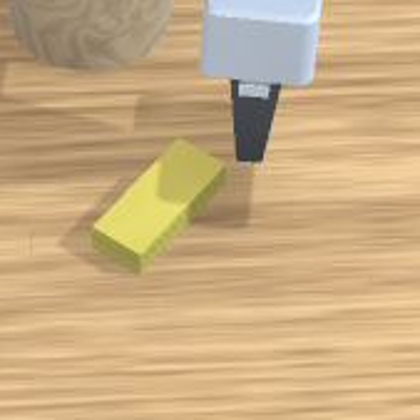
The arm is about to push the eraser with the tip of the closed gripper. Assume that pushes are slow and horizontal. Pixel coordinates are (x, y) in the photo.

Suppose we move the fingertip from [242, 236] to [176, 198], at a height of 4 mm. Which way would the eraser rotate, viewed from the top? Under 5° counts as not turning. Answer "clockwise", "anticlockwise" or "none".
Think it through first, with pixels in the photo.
In the photo, it goes mostly left.
The center of mass is at [159, 205].
The push's line passes above the center of mass.
Pushing left, above the center of mass, turns it counterclockwise.
Answer: anticlockwise
